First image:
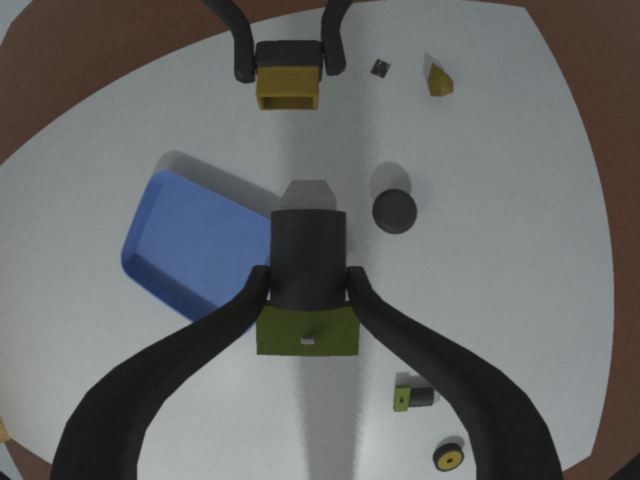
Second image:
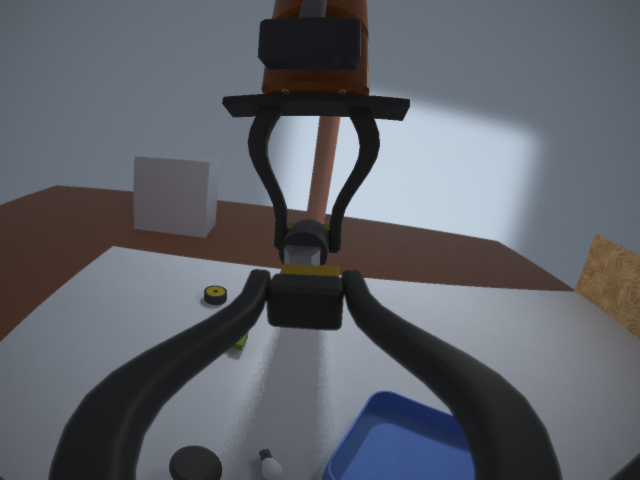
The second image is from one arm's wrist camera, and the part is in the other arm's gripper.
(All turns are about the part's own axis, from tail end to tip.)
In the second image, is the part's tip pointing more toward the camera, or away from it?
Toward
